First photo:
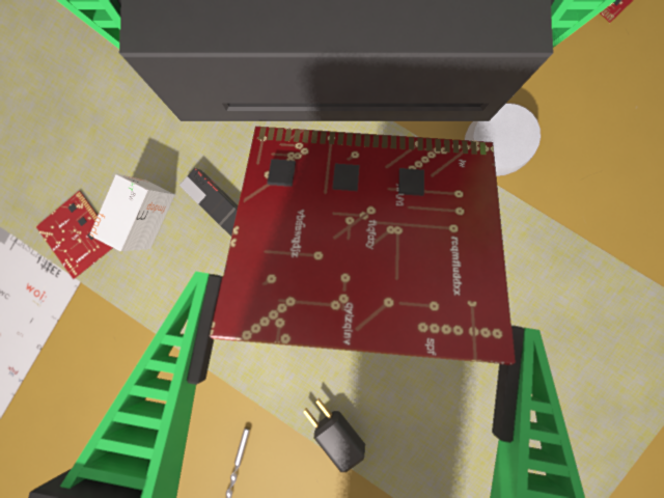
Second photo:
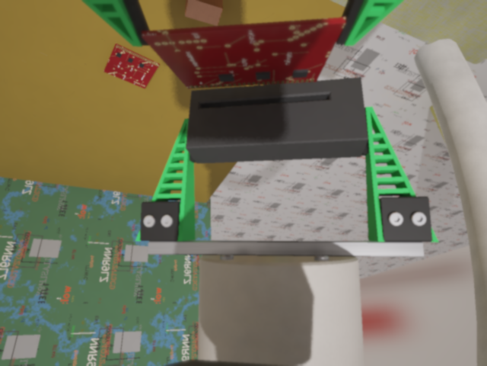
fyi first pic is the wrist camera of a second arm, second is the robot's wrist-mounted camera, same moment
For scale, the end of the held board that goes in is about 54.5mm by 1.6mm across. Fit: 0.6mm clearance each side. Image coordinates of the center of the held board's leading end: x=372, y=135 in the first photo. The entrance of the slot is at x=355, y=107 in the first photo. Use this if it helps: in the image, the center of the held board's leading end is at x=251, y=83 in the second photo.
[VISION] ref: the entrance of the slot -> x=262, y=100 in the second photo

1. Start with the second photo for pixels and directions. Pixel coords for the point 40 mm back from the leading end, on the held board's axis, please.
x=243, y=42
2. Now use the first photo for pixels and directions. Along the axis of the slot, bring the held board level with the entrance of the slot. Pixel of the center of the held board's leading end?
x=372, y=118
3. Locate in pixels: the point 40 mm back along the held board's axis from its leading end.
x=363, y=299
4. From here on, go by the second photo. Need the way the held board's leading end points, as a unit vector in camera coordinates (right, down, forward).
[0.08, -0.01, 1.00]
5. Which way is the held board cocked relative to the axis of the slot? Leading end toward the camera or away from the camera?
Away
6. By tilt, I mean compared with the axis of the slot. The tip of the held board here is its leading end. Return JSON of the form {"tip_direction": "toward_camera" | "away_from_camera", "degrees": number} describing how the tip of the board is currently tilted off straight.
{"tip_direction": "away_from_camera", "degrees": 21}
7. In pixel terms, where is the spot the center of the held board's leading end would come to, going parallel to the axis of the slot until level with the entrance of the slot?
x=252, y=89
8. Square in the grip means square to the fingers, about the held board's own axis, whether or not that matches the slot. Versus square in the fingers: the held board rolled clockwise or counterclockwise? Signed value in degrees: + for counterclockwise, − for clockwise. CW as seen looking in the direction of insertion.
1
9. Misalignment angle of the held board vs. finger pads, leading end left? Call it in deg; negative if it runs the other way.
-5
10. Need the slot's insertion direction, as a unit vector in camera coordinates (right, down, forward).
[0.16, 0.34, 0.93]
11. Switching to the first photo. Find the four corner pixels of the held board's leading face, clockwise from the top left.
x=258, y=125, x=489, y=141, x=487, y=145, x=259, y=130
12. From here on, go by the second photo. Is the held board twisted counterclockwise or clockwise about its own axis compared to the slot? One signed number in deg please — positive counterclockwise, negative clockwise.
1
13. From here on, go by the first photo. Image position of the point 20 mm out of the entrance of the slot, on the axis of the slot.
x=355, y=197
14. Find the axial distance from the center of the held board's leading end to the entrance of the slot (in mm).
4.2 mm
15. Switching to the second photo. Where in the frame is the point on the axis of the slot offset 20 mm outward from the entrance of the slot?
x=256, y=69
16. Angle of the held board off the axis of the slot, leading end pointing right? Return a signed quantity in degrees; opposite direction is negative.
-1
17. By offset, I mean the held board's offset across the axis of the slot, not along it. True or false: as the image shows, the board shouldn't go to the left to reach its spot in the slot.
True
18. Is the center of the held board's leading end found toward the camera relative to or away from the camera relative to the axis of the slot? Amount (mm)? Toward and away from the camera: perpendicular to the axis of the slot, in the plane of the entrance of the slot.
Away, 6.7 mm
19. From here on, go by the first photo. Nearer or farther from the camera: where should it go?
nearer
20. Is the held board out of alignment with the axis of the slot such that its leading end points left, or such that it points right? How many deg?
Right, 3 degrees
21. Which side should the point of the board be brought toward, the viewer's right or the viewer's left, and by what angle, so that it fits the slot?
The viewer's left, 3°
